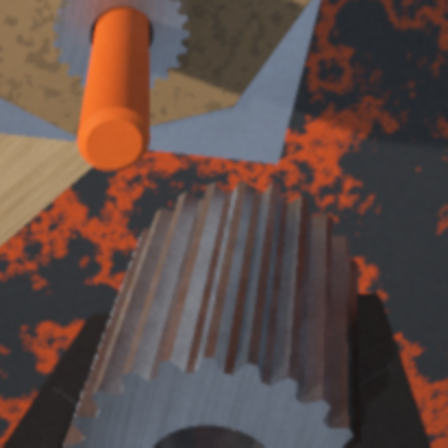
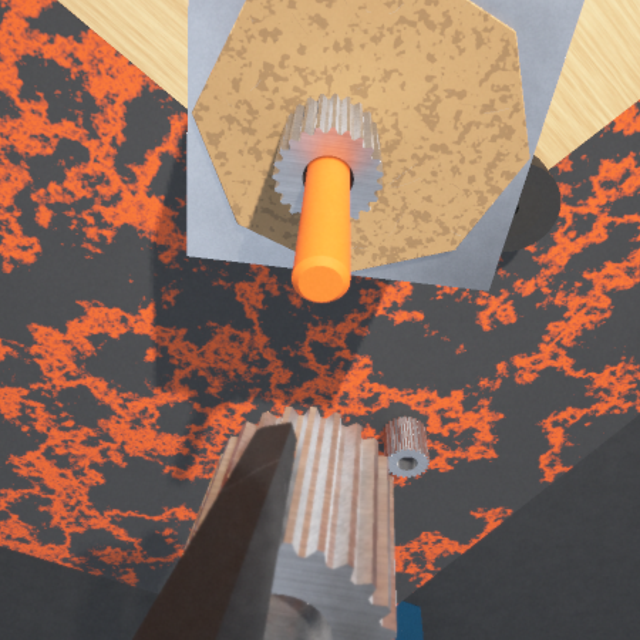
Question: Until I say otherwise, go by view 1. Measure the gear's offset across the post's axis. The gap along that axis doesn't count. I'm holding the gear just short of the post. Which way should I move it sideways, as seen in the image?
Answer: Left.
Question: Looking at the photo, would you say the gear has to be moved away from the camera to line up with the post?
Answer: No
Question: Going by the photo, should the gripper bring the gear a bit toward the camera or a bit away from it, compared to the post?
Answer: A bit toward the camera, 3.2 mm.
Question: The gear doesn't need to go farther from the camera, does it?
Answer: No, it doesn't.
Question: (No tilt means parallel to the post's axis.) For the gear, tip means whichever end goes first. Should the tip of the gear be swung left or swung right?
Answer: It should be swung left.
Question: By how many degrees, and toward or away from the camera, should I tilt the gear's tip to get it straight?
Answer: 2 degrees, away from the camera.
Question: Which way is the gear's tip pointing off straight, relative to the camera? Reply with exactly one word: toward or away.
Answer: toward
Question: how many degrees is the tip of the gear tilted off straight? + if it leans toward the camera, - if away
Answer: +2°
